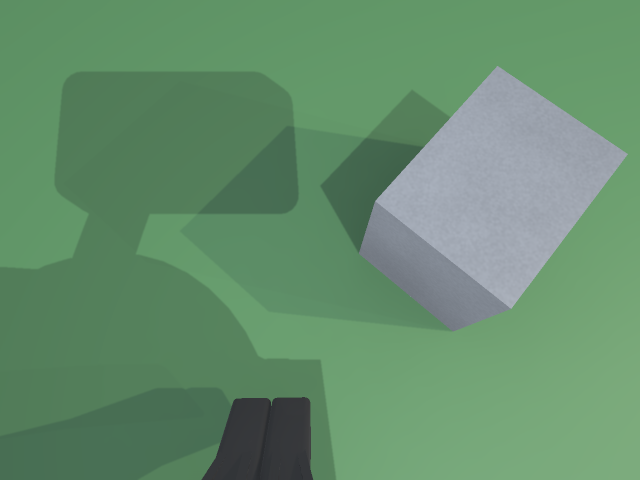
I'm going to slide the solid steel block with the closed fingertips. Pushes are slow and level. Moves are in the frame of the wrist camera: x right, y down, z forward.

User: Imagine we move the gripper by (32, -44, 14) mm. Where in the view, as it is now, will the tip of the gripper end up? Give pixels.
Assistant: (407, 222)

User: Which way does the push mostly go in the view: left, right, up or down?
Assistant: up

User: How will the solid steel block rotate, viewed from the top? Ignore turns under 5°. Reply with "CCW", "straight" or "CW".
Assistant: CW

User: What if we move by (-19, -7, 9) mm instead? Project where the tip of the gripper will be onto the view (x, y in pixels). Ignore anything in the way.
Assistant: (194, 378)

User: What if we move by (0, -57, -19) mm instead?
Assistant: (261, 137)
